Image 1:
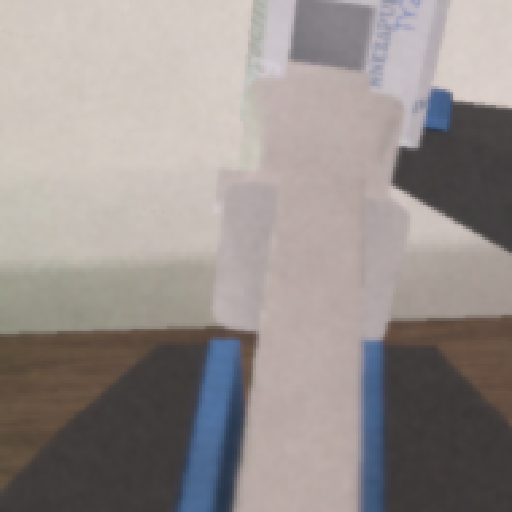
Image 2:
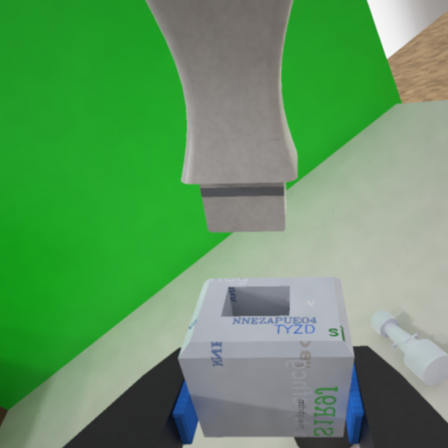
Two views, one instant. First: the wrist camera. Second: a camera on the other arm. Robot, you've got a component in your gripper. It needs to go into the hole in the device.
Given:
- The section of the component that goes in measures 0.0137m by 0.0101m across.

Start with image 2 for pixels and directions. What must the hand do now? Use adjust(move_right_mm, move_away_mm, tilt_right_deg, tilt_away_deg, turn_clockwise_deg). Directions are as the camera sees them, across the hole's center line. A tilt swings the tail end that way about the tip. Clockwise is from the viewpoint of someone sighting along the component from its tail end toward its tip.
adjust(-0.2, -0.3, 0, 0, 0)

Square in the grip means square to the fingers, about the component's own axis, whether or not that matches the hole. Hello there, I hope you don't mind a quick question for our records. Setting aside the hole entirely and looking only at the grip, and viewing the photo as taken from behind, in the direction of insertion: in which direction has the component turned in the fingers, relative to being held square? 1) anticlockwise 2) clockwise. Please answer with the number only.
2

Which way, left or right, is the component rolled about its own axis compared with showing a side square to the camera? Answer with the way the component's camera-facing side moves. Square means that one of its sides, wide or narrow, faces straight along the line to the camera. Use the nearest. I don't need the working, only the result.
left

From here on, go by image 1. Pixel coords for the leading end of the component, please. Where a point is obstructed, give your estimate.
(321, 114)

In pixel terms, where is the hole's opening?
(329, 50)

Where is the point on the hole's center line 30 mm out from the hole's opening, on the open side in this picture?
(320, 162)

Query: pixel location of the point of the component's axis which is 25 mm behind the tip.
(311, 228)

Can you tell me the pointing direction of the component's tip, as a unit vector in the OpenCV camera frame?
[0.02, -0.57, 0.82]

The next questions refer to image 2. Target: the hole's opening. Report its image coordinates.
(257, 300)

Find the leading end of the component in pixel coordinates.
(249, 220)

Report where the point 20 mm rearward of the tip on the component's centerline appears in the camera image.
(236, 96)

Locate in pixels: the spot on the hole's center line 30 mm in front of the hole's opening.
(242, 158)

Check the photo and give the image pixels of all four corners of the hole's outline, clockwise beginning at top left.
(228, 286), (290, 286), (289, 315), (220, 316)

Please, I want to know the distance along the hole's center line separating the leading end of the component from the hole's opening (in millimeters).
18.8 mm

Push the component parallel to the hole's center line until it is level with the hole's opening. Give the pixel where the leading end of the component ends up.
(257, 299)

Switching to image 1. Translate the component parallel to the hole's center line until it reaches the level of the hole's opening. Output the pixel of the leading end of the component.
(327, 49)
